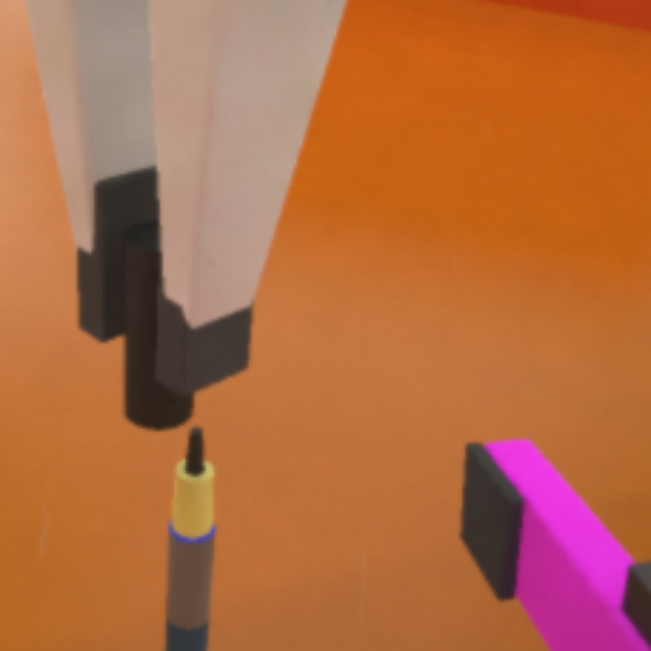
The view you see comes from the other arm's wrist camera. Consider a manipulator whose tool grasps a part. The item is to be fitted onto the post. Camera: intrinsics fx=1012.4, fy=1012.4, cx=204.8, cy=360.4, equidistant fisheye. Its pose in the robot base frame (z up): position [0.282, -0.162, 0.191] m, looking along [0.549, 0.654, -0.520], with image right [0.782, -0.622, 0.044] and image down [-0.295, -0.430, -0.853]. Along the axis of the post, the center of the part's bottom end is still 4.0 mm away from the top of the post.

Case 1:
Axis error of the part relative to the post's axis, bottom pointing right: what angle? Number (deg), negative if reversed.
0

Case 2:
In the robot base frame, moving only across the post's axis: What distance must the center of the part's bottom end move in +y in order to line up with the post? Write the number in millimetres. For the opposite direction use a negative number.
-3.2

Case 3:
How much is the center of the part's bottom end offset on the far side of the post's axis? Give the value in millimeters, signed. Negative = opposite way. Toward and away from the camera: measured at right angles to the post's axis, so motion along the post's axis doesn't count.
-0.8

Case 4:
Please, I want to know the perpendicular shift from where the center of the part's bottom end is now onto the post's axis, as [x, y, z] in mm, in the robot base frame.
[5.3, -3.2, 0.0]

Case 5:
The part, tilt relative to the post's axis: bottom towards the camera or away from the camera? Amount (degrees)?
0 deg

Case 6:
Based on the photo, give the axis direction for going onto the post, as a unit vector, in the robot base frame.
[0.00, 0.00, -1.00]

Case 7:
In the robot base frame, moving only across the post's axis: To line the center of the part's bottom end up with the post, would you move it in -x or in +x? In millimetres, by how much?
+x, 5.3 mm

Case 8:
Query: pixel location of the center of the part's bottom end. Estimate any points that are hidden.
(158, 411)

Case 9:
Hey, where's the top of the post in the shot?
(196, 430)

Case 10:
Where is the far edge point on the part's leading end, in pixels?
(159, 392)

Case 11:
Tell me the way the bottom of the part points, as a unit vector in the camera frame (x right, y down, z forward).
[-0.04, 0.85, 0.52]

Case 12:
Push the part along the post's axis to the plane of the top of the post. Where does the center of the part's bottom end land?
(157, 432)

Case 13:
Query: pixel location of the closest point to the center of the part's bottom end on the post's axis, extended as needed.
(197, 410)
